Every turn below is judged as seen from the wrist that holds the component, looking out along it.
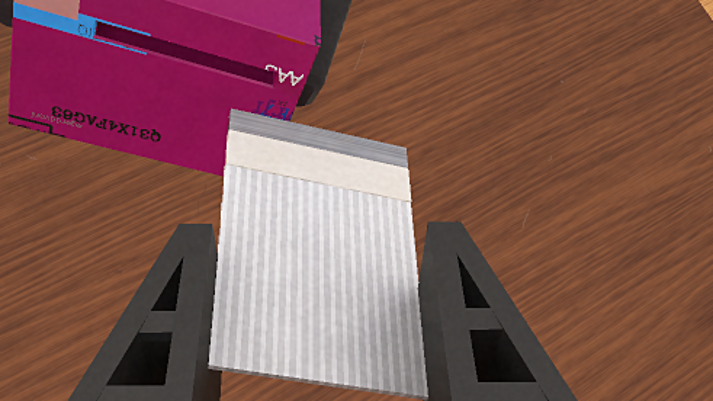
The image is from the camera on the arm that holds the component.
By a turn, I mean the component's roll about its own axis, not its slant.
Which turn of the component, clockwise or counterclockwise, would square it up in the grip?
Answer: Counterclockwise
